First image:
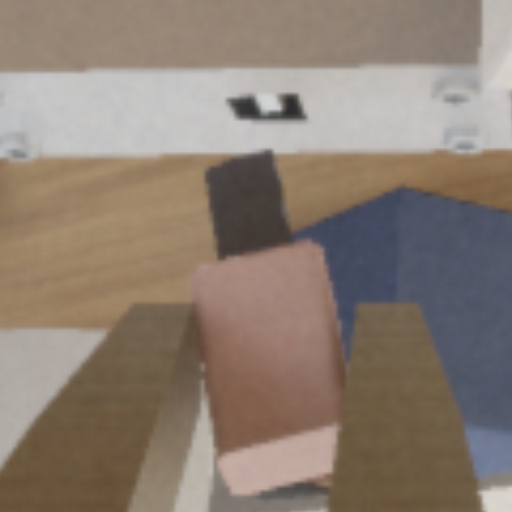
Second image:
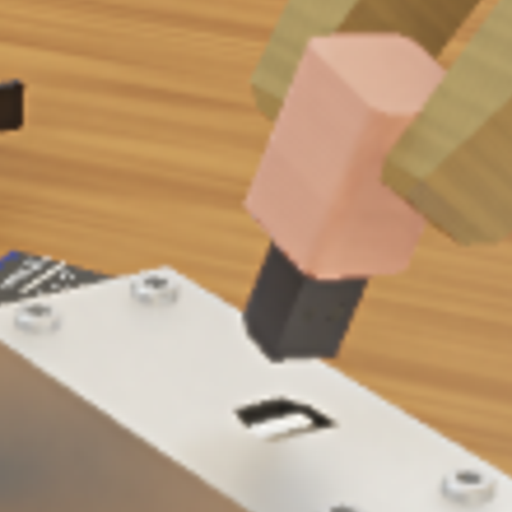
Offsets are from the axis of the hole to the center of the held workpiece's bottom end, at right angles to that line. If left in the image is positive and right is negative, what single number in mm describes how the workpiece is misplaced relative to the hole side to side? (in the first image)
+2 mm
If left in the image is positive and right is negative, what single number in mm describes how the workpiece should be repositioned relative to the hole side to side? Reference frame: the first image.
-2 mm
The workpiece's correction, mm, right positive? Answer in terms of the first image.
2 mm
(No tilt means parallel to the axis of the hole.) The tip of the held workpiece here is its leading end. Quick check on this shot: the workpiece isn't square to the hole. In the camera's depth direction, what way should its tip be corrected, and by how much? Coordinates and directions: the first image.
Toward the camera, 11°
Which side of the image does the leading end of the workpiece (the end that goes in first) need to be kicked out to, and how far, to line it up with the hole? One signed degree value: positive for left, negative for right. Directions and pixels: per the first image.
-13°
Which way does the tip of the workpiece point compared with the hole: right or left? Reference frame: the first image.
Left
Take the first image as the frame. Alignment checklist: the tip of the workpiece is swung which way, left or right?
left
